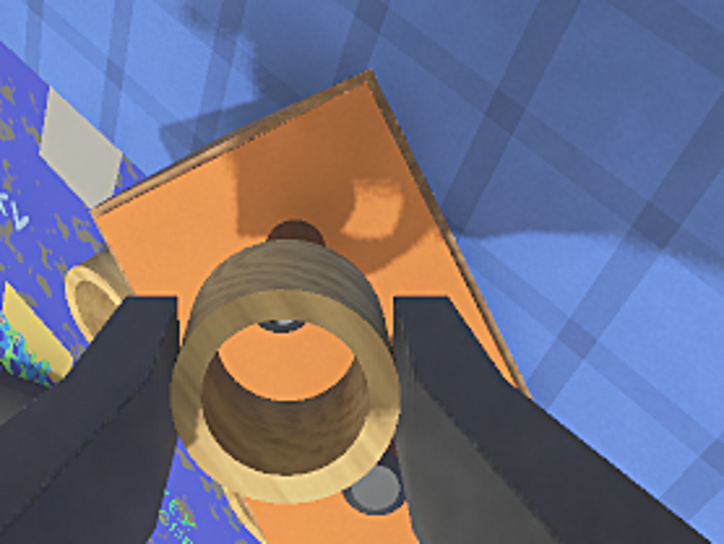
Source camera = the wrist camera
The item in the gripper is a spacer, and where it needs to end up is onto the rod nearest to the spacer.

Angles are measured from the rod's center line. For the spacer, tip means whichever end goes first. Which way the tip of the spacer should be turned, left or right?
It should be turned to the right.
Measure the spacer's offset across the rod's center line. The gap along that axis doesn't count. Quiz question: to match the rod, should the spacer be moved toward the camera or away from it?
Toward it
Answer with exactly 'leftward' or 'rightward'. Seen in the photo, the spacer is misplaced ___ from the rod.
rightward
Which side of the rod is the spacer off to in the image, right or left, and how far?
Right, 1.9 mm
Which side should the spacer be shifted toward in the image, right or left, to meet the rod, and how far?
Left, 1.9 mm
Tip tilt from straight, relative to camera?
2° toward the camera.
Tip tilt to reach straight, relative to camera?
2° away from the camera.
